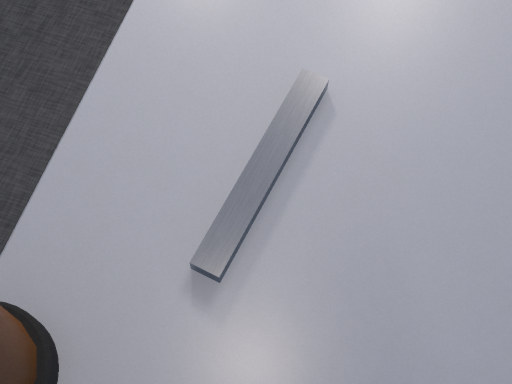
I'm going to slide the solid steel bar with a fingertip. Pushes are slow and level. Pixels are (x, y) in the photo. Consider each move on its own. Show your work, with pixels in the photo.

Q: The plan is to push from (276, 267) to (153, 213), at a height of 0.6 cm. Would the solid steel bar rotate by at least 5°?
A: Center of mass: (264, 168)
Looking along the push, its line passes 6.5 cm left of the center of mass.
Pushing on the left turns it clockwise.
Answer: Yes

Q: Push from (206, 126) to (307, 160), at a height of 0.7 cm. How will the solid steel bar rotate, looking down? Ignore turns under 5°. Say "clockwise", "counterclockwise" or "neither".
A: Center of mass: (264, 168)
Looking along the push, its line passes 1.7 cm left of the center of mass.
Pushing on the left turns it clockwise.
Answer: clockwise

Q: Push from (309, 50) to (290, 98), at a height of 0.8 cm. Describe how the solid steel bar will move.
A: Center of mass: (264, 168)
The line of the push goes through the center of mass.
That leaves almost no lever to turn it.
Answer: It slides along with almost no turn.
